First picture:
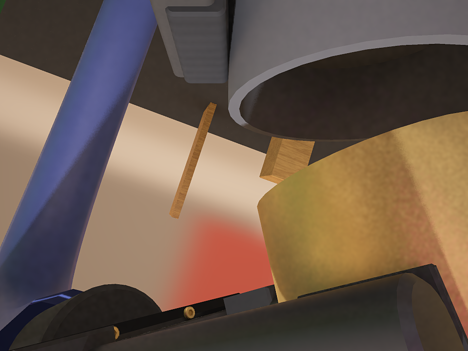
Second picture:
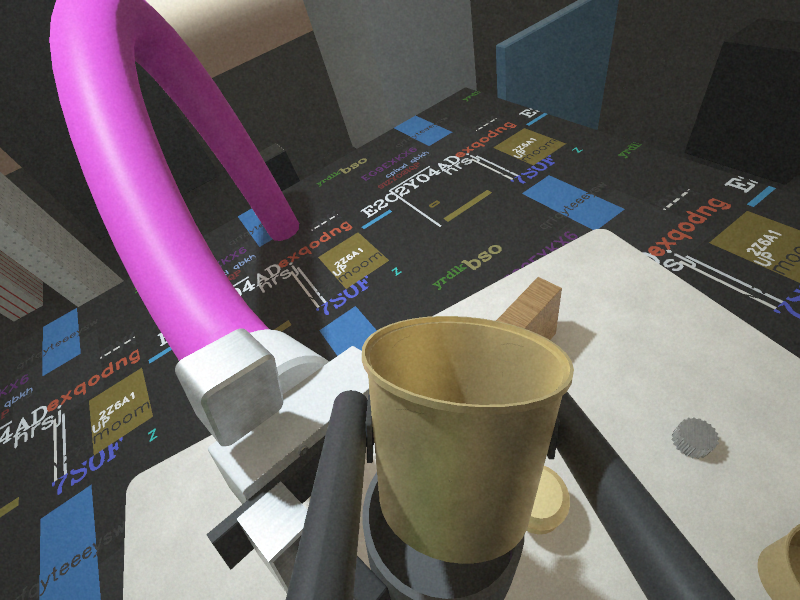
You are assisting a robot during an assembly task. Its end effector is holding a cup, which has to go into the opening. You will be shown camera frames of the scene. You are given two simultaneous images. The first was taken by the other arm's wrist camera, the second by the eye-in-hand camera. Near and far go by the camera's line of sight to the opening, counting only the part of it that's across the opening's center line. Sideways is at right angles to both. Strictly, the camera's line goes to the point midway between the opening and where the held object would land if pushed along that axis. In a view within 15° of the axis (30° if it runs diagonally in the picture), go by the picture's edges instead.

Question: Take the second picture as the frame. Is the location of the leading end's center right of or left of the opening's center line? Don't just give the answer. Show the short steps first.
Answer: Leading end at (453, 494), opening at (442, 510)
Gap along the axis ≈ 14.2 mm
Pushed straight in, it lands at (451, 514)
Its miss has a component of 9.3 px right
Scale that way ≈ 2.69 px/mm
Offset = 9.3 / 2.69 = 3.5 mm
Answer: right
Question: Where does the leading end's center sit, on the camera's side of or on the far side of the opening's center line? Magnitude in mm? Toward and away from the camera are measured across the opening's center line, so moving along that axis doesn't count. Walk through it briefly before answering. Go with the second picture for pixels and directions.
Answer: The second picture: leading end at (453, 494), opening at (442, 510)
The first picture: leading end at (368, 174), opening at (365, 108)
Let g be the gap along the axis, d the offset away from the second picture's camera, and s the offset to the right in the second picture
s ≈ 3.5 mm
In the second picture it looks 5.4 mm out along the axis: 0.44 g + 0.9 d - 0.02 s = 5.4
In the first picture it looks 14.6 mm out along the axis: 0.95 g - 0.06 d + 0.3 s = 14.6
Solving: g = 14.2 mm, d = -0.9 mm
Answer: camera's side, 0.9 mm
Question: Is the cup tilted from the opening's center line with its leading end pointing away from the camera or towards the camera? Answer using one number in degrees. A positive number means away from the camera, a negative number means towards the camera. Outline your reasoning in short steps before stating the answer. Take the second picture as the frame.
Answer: Leading end at (453, 494)
50 mm back along its center line: (462, 367)
If it were straight, that would be at (461, 402)
The difference has a component of 41.0 px away from the camera
At about 2.53 px/mm, that's 41.0 / 2.53 = 16.2 mm
Its rear end leans asin(16.2 / 50) = 19° that way, so its leading end points towards the camera
Answer: -19
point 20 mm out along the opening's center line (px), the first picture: (370, 199)
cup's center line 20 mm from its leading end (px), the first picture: (405, 262)
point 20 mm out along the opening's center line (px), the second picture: (444, 482)
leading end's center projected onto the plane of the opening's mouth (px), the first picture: (365, 113)
